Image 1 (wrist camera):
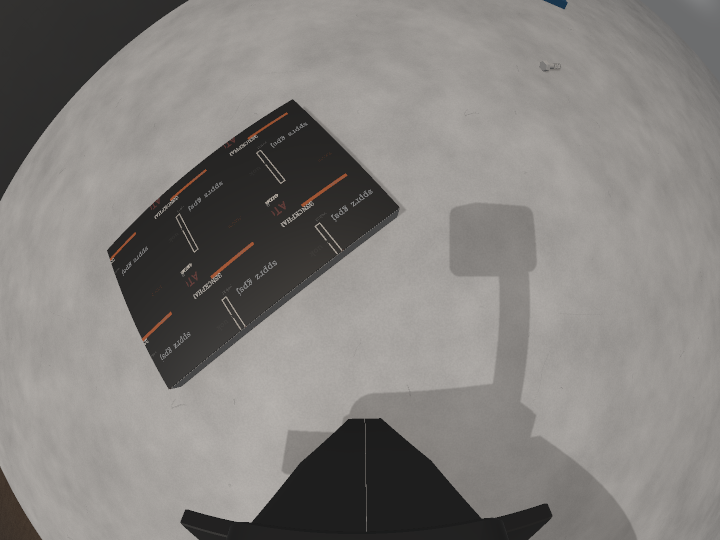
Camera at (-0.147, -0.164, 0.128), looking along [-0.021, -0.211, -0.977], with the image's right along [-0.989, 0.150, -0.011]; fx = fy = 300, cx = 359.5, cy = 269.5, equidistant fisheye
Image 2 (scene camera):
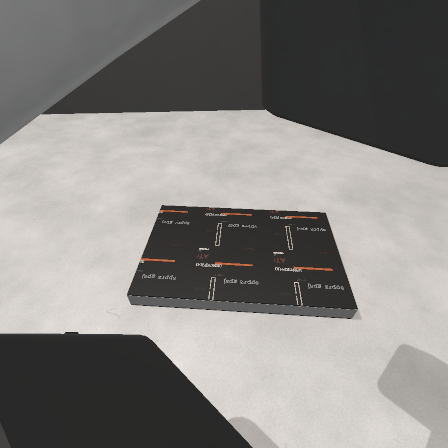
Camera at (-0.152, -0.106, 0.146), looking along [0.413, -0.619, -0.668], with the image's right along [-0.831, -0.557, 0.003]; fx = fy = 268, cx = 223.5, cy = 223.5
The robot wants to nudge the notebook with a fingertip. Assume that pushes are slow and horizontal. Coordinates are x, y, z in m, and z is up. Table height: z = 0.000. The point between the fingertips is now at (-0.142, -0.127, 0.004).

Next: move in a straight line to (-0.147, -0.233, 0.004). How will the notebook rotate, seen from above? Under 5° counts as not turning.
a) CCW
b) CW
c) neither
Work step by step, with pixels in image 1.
The push goes from (364, 422) to (339, 184).
In image 1, it goes mostly up.
The center of mass is at (228, 232).
The push's line passes right of the center of mass.
Pushing up, right of the center of mass, turns it counterclockwise.
Answer: a

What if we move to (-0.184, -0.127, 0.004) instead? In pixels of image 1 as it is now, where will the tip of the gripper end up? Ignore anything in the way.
(461, 403)
